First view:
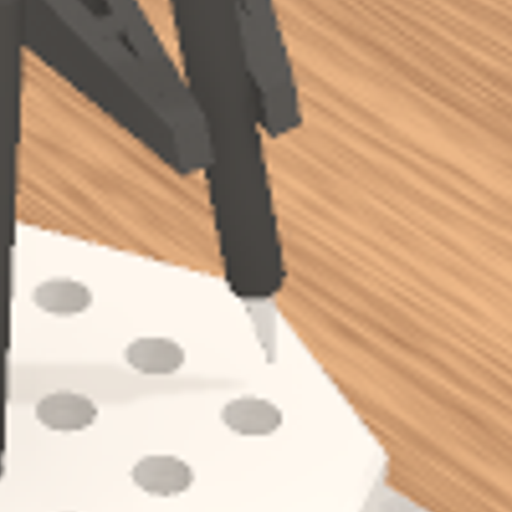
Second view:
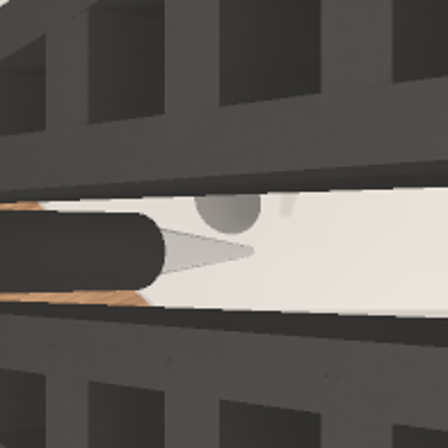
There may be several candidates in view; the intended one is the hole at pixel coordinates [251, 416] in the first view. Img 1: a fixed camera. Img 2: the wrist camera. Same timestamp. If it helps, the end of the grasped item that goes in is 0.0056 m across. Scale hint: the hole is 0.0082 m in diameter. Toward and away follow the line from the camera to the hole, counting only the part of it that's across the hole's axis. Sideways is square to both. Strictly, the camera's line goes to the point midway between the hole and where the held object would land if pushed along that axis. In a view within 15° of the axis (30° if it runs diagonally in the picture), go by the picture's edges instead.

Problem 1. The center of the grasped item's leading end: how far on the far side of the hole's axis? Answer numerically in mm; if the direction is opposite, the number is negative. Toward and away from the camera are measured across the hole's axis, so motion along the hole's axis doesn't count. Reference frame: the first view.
6
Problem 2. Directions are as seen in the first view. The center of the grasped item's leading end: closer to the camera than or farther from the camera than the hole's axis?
Farther
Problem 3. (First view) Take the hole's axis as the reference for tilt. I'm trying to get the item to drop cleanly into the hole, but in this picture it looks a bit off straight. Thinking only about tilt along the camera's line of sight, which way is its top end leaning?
Toward the camera
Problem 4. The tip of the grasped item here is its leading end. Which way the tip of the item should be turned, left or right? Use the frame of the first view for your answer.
It should be turned to the left.
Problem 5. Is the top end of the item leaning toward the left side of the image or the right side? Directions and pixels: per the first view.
Left side
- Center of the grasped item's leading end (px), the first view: (272, 361)
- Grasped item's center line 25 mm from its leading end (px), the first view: (250, 246)
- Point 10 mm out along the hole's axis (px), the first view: (256, 358)
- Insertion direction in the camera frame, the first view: [-0.03, 0.84, 0.55]
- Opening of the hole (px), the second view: (227, 200)
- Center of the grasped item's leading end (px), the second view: (250, 251)
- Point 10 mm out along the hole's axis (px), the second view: (182, 222)
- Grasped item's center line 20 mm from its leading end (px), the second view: (125, 251)
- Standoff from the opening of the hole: 5 mm
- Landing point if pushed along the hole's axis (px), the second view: (270, 239)
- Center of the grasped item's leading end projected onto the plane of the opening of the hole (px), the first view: (269, 389)
